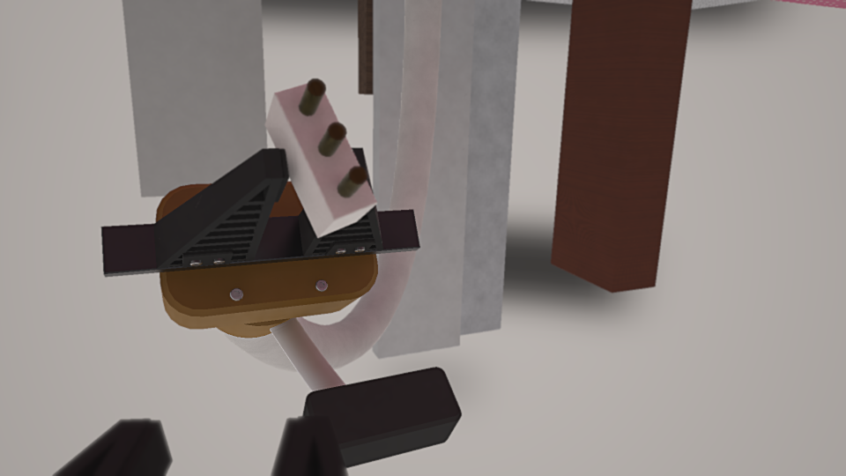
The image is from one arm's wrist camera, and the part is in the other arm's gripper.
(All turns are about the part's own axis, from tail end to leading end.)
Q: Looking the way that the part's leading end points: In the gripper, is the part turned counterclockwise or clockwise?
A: clockwise
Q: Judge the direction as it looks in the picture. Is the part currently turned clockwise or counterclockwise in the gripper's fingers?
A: counterclockwise
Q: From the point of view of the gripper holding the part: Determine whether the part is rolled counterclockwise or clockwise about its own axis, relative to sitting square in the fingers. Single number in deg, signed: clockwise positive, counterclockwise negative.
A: +18
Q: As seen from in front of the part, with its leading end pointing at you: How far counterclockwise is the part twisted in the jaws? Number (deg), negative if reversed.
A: +18
